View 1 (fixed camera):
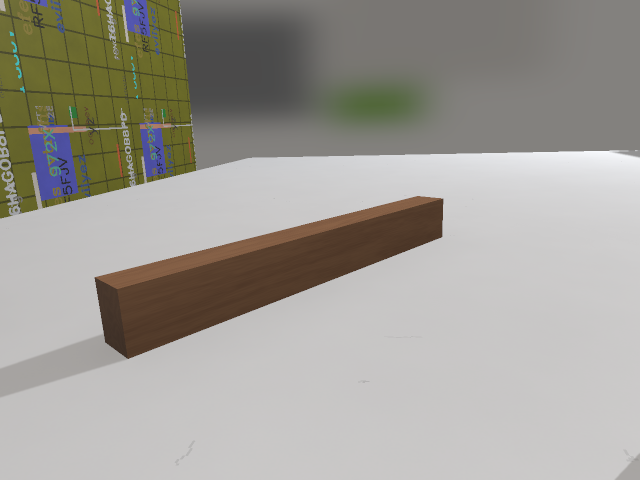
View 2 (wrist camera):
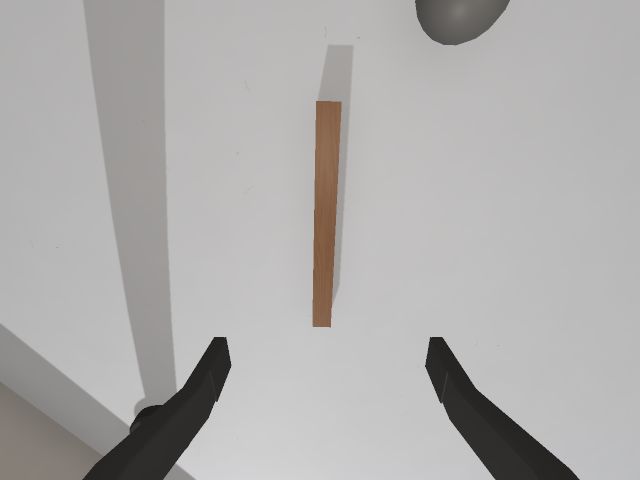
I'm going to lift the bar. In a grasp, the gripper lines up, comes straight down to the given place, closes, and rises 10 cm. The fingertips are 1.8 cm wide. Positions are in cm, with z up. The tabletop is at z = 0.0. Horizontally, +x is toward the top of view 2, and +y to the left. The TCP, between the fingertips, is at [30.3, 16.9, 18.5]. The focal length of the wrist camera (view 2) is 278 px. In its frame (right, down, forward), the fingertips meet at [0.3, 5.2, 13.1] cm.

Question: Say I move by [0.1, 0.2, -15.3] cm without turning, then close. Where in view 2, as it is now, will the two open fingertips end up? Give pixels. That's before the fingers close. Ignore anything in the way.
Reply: [277, 233] and [372, 232]

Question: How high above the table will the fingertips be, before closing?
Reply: 3.2 cm

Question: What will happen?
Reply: The fingers miss it, and close on air.
